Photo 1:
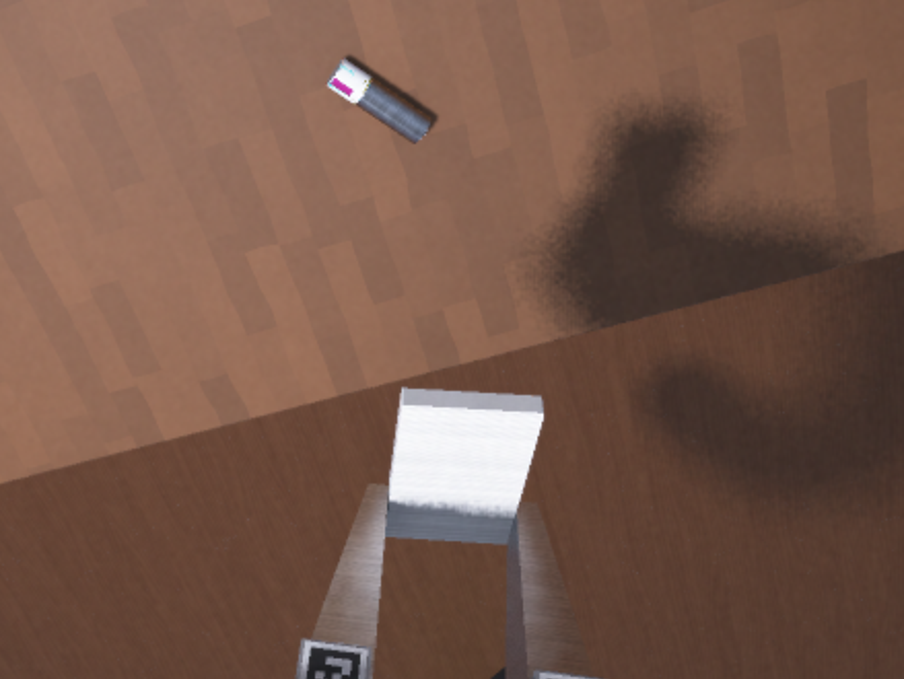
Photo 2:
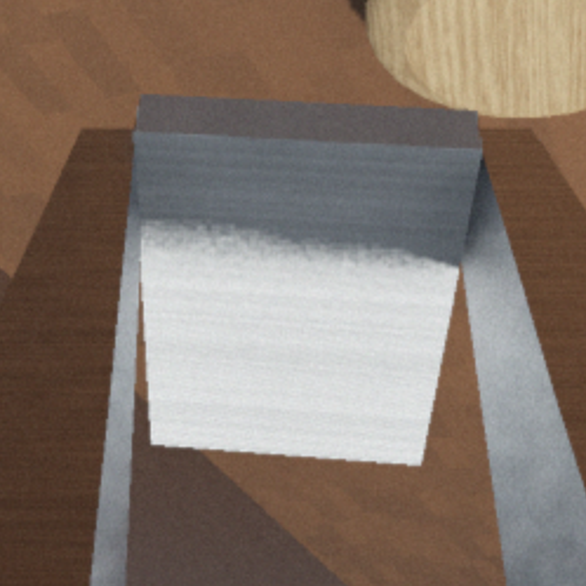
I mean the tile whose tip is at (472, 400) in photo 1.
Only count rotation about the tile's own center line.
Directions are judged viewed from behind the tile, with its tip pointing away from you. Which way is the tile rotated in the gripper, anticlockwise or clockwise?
clockwise
